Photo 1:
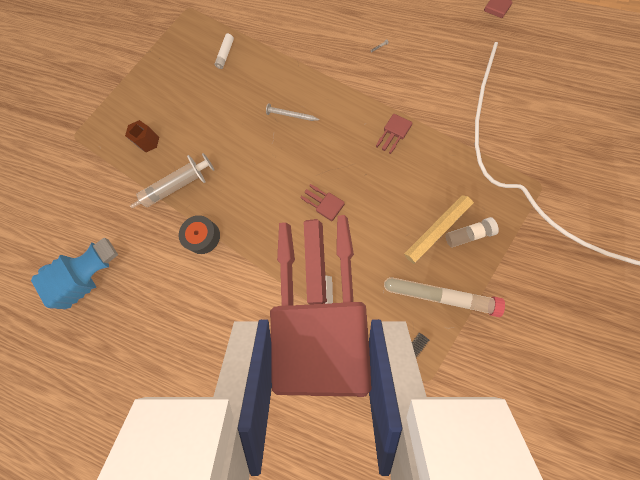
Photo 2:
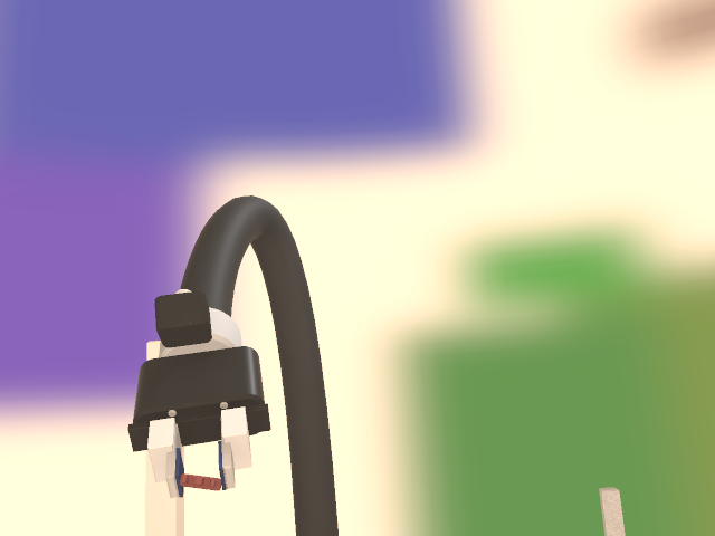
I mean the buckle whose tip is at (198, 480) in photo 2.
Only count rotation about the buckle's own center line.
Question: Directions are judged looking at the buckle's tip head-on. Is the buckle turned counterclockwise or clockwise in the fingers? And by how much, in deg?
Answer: 16 degrees clockwise
